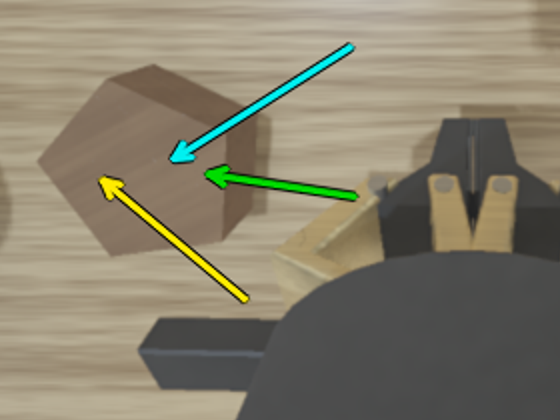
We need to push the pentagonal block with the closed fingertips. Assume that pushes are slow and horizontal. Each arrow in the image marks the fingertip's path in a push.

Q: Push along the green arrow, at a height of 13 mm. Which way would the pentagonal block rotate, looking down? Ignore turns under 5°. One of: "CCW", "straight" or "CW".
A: straight
